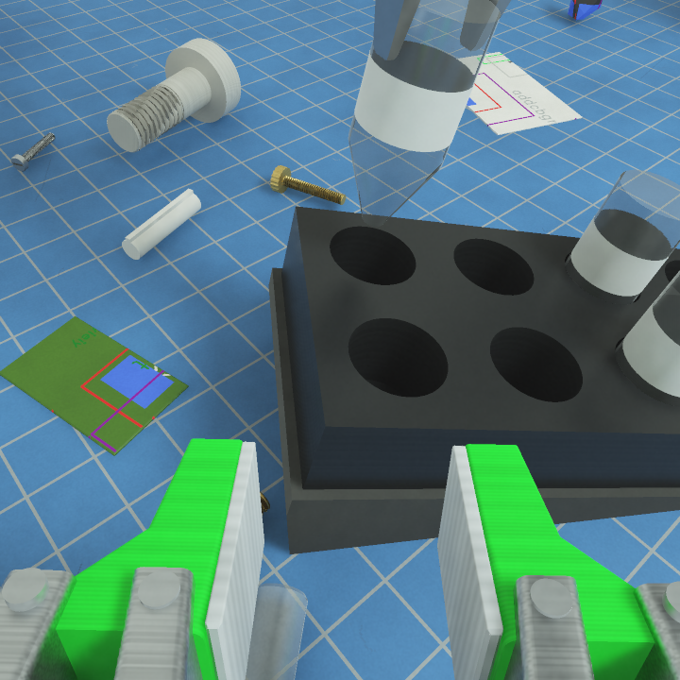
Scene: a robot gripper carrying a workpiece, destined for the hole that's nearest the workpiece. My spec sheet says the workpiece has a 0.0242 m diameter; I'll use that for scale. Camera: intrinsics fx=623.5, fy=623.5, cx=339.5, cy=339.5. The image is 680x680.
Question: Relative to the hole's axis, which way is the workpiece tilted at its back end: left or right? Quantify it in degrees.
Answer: 0°

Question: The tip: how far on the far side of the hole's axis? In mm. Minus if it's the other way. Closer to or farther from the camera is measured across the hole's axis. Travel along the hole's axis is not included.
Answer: -2.6

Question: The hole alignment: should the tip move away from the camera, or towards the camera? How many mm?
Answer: Away, 2.6 mm

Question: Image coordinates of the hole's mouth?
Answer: (373, 254)

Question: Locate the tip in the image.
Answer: (372, 219)

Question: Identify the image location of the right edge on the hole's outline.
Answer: (415, 268)

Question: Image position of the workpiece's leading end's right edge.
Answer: (383, 223)

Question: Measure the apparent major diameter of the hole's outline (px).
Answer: 89 px

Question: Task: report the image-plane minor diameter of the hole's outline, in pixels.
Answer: 54 px

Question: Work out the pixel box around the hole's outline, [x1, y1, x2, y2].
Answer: [329, 226, 415, 285]

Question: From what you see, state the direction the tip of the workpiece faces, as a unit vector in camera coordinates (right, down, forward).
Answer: [-0.22, 0.67, 0.71]

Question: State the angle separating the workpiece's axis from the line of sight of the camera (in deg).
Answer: 56°

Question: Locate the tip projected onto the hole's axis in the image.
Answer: (385, 218)

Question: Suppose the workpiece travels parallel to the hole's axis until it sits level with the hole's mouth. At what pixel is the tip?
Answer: (361, 256)

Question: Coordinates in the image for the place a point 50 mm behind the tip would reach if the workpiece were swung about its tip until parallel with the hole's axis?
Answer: (434, 30)
